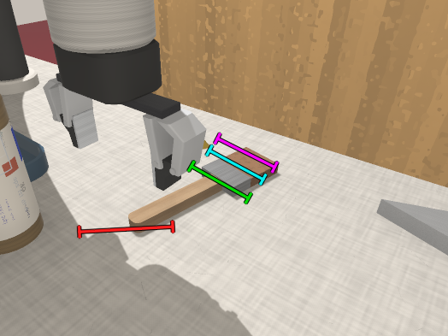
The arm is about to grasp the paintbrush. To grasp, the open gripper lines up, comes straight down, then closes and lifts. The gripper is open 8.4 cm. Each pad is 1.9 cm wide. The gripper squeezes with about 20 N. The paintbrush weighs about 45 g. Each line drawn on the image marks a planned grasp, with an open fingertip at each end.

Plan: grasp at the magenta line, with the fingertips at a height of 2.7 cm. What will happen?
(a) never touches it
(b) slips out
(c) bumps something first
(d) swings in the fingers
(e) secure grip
a
